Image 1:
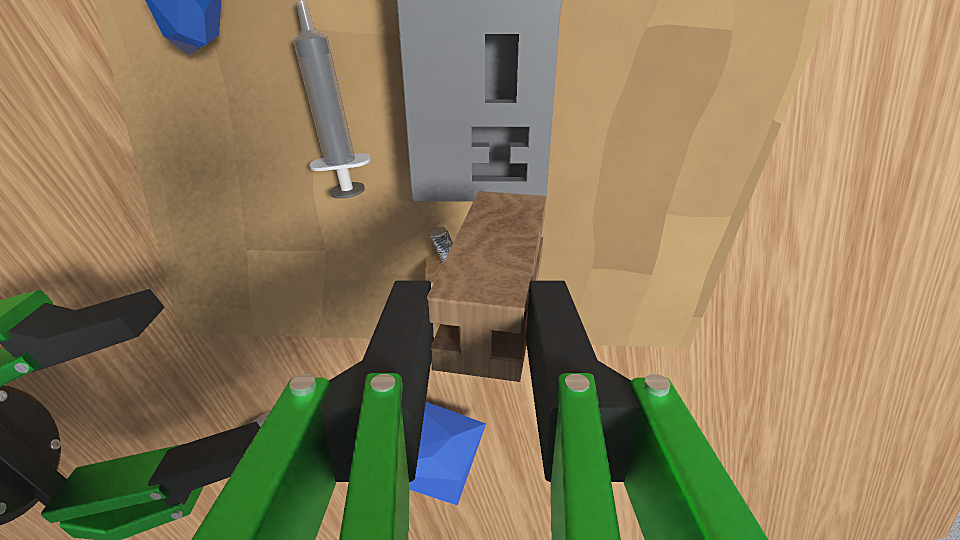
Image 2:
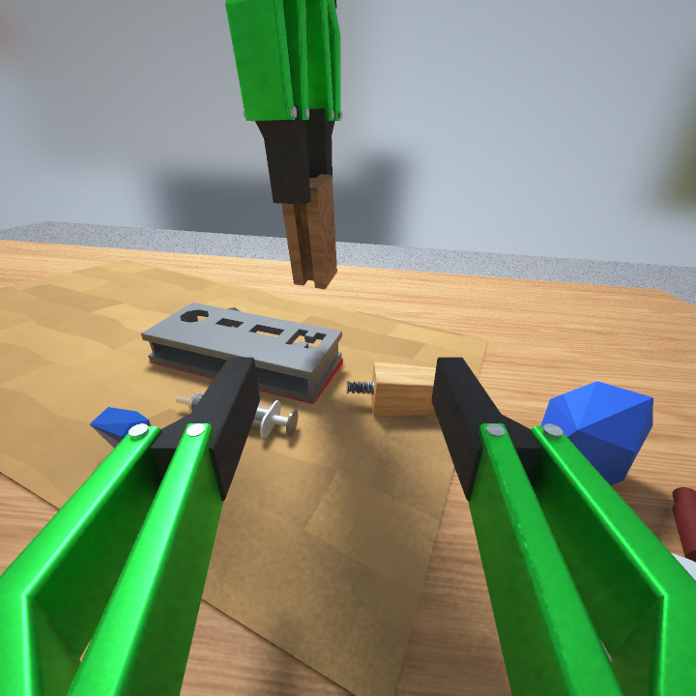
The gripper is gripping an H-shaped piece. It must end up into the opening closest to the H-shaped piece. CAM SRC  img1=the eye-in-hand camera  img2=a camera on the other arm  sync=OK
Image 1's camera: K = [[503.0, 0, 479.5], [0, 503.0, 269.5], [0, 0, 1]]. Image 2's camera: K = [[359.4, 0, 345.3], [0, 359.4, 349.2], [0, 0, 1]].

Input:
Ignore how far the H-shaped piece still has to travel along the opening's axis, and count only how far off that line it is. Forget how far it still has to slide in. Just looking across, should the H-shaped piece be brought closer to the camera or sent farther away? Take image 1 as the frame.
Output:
closer
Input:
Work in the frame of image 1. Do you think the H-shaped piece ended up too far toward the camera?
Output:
No
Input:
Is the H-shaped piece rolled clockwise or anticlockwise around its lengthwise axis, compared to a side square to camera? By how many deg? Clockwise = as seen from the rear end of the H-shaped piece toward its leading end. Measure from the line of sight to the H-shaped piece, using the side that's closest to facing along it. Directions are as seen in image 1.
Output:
Anticlockwise, 13 degrees
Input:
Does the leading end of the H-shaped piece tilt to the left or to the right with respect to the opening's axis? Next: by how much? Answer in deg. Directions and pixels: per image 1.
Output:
Right, 11 degrees
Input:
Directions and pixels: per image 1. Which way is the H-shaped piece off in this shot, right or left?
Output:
It's off to the right.
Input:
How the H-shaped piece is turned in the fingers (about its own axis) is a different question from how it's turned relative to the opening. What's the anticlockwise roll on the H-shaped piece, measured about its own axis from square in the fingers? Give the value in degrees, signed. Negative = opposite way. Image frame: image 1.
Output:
0
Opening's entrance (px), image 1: (499, 155)
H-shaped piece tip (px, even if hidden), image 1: (511, 223)
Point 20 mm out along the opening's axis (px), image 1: (501, 171)
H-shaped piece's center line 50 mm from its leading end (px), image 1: (488, 299)
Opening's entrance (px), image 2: (306, 338)
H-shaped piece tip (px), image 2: (316, 278)
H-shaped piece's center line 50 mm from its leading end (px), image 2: (309, 211)
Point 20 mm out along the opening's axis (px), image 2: (305, 317)
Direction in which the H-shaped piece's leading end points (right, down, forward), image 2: [0.03, 0.73, 0.68]
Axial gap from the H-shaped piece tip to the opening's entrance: 52.3 mm
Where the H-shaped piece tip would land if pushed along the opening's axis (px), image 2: (317, 338)
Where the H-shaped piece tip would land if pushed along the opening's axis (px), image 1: (505, 173)
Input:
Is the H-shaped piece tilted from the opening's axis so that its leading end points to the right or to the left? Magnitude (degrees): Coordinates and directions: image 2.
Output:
Right, 4 degrees
